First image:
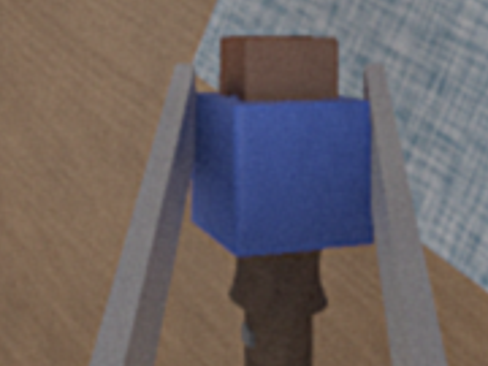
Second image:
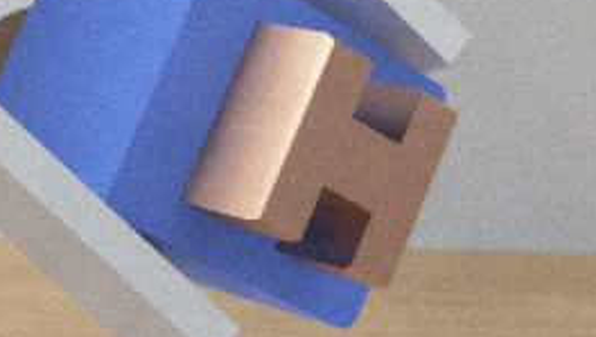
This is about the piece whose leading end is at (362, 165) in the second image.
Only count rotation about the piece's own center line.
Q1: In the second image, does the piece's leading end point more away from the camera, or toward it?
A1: toward
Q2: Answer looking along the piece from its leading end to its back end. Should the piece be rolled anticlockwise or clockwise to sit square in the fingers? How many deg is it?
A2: 20° clockwise
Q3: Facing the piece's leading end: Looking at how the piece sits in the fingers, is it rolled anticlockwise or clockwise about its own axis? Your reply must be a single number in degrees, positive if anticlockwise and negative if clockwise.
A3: 20
